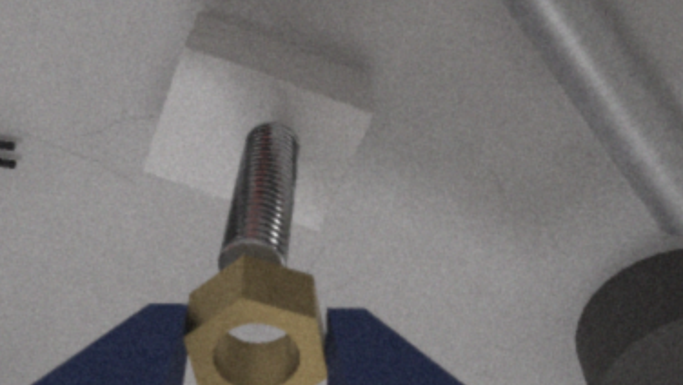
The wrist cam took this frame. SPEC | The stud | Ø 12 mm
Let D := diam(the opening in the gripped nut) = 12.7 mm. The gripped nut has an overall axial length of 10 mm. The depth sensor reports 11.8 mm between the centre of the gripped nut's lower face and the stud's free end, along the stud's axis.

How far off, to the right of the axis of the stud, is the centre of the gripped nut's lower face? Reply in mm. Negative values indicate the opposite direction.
2

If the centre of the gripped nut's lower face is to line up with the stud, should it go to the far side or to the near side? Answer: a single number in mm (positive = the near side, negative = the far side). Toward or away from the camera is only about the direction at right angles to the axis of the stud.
-2

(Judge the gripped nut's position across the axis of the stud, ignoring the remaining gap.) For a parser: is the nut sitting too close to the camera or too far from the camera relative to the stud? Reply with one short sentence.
It is too close to the camera.

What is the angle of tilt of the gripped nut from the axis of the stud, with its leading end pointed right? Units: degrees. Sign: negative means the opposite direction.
-5

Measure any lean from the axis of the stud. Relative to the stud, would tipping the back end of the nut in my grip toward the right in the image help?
No

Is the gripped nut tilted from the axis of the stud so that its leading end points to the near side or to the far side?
Far side

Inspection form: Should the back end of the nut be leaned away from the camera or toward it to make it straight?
The back end should be leaned 2° away from the camera.

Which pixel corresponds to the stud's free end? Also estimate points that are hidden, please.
(251, 269)

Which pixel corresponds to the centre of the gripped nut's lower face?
(257, 311)

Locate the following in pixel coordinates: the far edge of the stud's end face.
(247, 295)

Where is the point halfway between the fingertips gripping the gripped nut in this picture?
(257, 329)

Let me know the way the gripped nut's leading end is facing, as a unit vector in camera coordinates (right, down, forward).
[0.00, -0.43, 0.90]

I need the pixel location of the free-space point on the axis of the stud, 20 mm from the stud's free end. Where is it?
(236, 355)

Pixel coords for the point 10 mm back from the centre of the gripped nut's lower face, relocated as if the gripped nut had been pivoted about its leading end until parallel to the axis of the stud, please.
(250, 358)

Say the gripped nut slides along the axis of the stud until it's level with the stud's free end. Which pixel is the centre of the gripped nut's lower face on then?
(265, 263)
